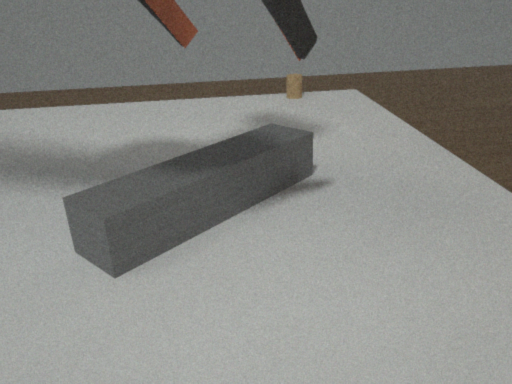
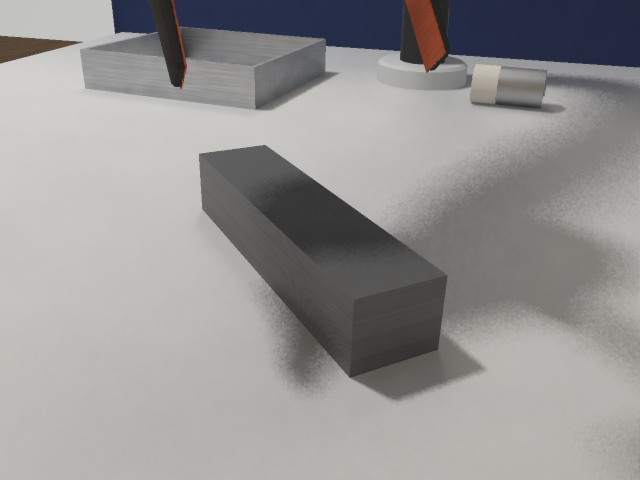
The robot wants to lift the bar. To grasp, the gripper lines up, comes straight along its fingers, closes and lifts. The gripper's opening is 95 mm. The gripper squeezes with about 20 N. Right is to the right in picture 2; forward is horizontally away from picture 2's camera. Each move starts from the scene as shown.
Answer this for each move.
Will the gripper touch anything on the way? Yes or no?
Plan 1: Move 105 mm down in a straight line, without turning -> Yes
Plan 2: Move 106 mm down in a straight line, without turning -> Yes
